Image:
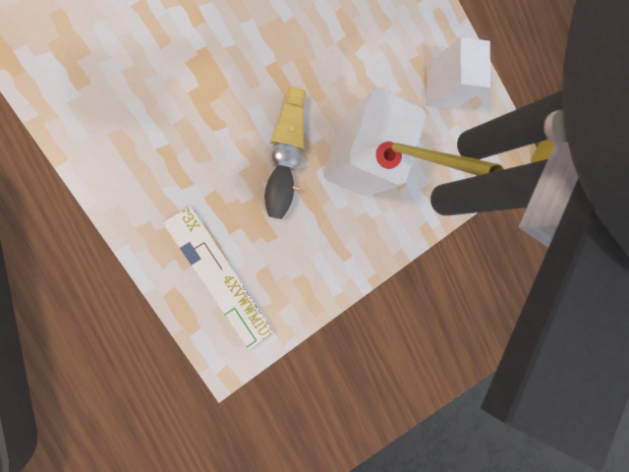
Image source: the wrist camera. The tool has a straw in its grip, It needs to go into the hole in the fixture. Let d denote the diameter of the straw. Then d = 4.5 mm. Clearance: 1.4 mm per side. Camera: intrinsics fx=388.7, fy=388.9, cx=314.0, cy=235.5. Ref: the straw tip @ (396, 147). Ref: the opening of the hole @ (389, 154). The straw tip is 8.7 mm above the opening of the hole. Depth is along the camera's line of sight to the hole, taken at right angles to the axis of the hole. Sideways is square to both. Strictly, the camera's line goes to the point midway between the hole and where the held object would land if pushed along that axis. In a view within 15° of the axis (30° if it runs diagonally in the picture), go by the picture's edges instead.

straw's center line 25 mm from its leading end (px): (410, 150)
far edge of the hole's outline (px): (395, 151)
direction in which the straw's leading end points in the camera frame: [-0.06, -0.28, 0.96]
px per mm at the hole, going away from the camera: 1.7
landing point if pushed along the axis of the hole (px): (389, 151)
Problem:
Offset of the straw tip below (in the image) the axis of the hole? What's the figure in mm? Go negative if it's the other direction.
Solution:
-1.9
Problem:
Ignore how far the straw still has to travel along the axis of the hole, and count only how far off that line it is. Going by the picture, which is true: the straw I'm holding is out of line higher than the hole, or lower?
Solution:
higher
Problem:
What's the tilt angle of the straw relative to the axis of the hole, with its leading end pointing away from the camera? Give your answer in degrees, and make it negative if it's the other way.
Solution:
18
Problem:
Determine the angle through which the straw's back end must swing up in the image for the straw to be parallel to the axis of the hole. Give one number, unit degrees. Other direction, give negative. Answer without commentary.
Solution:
10
